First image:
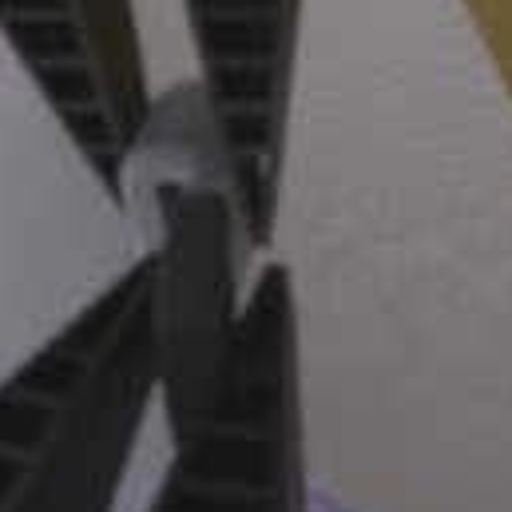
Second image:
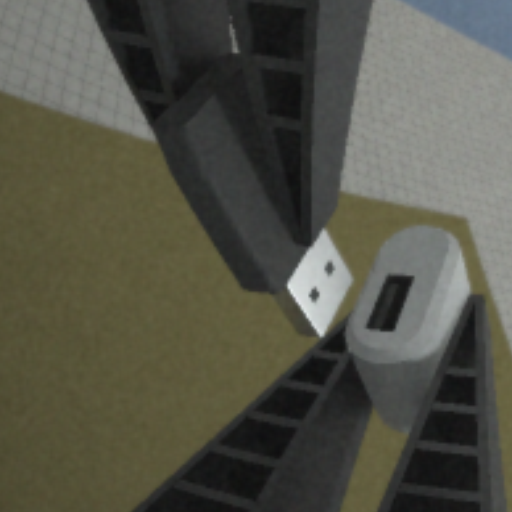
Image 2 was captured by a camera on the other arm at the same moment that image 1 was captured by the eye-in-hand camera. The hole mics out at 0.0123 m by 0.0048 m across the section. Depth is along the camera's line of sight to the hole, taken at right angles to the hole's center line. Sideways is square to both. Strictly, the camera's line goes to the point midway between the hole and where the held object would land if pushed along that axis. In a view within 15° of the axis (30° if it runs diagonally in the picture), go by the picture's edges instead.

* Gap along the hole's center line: 5.1 mm
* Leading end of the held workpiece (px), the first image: x=208, y=199
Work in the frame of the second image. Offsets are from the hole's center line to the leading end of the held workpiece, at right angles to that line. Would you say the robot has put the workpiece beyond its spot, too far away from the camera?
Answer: No
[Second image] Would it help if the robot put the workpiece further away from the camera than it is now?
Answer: Yes
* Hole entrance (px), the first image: x=178, y=219
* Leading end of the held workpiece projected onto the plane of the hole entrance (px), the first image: x=216, y=177
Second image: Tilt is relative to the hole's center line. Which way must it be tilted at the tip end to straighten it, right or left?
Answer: left
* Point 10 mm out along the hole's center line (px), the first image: x=161, y=263
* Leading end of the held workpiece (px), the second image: x=326, y=307
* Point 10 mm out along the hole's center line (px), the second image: x=375, y=254
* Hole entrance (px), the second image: x=390, y=301
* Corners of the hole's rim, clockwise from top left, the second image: x=387, y=273, x=415, y=276, x=393, y=332, x=364, y=328
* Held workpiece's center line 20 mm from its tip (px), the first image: x=200, y=290
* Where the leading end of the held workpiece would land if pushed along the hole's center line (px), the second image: x=336, y=330
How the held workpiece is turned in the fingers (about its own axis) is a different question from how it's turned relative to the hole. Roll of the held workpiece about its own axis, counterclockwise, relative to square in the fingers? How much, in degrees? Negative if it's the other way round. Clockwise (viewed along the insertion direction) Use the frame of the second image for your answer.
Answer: -3
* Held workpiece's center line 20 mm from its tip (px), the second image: x=264, y=204
